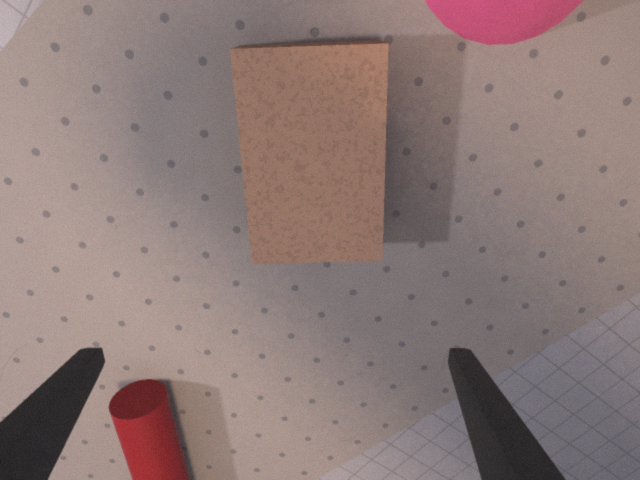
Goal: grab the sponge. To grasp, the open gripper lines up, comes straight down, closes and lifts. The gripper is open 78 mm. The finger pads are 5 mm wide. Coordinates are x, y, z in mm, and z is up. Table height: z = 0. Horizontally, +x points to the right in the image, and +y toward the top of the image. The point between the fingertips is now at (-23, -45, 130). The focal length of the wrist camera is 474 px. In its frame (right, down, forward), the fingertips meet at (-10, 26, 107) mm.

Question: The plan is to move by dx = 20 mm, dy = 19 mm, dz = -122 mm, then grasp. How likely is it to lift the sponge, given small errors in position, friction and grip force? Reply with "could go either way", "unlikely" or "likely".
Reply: unlikely
